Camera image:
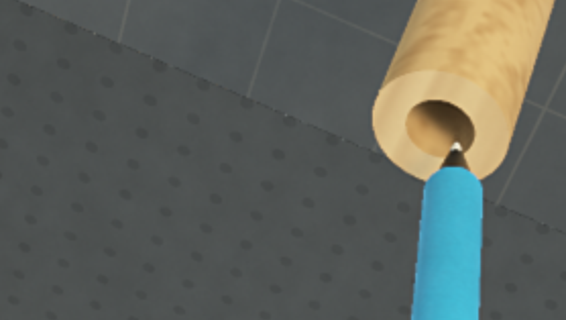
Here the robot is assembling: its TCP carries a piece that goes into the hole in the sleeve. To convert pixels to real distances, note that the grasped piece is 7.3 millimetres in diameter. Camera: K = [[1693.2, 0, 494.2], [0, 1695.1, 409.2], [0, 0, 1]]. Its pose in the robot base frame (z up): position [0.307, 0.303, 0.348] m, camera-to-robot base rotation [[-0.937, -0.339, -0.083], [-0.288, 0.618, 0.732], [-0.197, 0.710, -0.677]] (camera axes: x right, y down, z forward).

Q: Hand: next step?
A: Swing the piece's rear end 7° left and 15° to the far side, pivoting on its leading end. Shift the piece 3 mm left and 1 mm to the far side. Then guide it straight in.
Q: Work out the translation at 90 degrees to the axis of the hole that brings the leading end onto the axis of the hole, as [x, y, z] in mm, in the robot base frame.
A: [2.7, 0.9, 0.0]
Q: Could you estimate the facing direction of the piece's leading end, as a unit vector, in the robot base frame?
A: [0.11, 0.25, -0.96]
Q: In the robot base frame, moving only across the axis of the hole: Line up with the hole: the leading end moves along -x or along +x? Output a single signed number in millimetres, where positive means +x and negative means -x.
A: 3
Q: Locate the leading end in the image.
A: [456, 144]
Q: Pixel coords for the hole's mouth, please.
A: [440, 129]
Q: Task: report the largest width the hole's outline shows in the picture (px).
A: 72 px
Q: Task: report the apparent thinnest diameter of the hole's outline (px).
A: 56 px
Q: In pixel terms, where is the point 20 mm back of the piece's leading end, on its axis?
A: [451, 217]
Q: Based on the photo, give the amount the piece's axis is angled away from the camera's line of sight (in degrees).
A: 26°
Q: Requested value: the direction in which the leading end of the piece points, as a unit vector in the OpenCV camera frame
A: [0.01, -0.57, 0.82]
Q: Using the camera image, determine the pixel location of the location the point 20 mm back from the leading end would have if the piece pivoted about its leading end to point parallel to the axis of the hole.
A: [421, 244]
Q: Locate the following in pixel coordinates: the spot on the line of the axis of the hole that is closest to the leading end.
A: [435, 142]
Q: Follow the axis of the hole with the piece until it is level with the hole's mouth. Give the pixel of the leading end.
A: [461, 131]
